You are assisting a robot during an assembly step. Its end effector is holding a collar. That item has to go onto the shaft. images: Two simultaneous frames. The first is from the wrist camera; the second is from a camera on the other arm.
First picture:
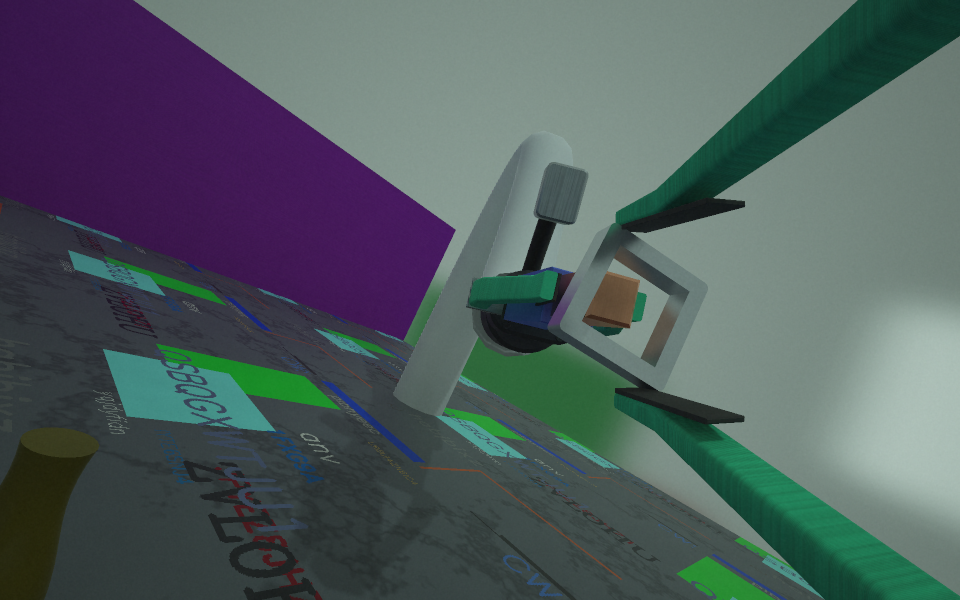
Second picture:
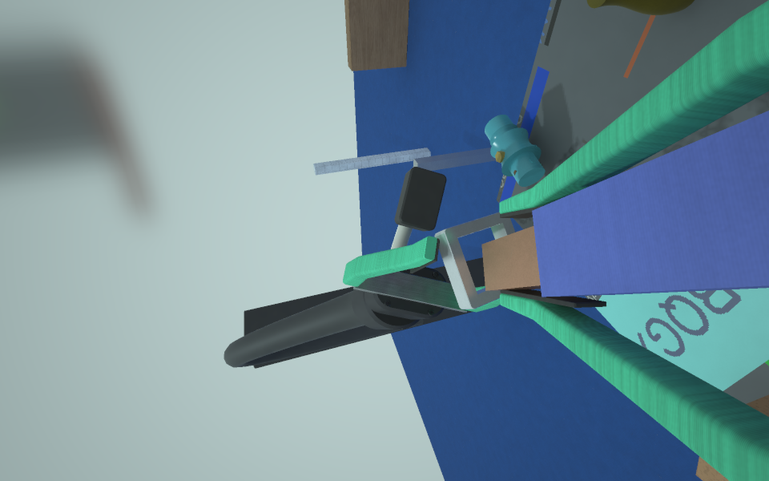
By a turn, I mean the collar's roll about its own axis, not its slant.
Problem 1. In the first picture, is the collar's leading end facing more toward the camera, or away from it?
away
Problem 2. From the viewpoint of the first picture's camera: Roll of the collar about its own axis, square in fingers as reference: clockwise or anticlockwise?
clockwise
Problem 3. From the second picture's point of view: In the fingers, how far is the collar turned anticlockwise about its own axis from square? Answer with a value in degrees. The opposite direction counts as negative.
30.7
